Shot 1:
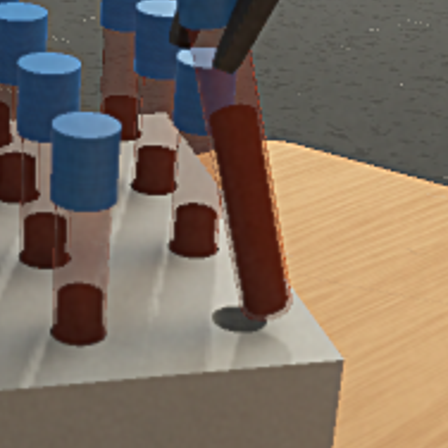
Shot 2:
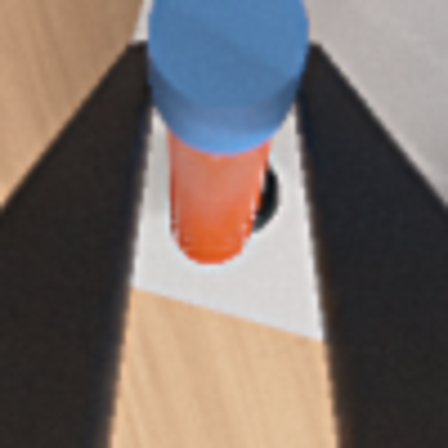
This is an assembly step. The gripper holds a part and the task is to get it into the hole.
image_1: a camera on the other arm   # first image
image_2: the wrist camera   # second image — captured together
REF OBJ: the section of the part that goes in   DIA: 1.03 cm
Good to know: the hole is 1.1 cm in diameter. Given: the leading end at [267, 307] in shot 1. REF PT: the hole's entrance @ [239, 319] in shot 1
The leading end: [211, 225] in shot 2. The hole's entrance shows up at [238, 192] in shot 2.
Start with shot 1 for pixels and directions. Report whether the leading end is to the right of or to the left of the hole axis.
Right

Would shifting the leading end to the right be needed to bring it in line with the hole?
No

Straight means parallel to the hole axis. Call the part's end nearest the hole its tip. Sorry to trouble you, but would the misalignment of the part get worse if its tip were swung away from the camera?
Yes

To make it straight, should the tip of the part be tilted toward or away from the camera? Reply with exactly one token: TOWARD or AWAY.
TOWARD

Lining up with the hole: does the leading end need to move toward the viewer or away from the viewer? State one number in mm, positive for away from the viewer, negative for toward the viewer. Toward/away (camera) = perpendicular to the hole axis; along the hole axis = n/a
0.4

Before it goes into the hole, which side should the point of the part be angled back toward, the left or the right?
It should be angled back toward the left.
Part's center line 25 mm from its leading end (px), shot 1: [247, 197]
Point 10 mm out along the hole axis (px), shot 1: [243, 273]
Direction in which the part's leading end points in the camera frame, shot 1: [0.18, 0.82, 0.54]
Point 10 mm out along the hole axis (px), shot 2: [237, 195]
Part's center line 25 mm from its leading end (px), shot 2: [215, 180]
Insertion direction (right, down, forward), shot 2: [0.03, 0.16, 0.99]
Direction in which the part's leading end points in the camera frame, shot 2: [-0.03, 0.40, 0.91]
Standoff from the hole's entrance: 3.3 mm
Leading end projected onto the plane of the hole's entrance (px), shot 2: [212, 223]
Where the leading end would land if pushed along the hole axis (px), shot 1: [265, 322]
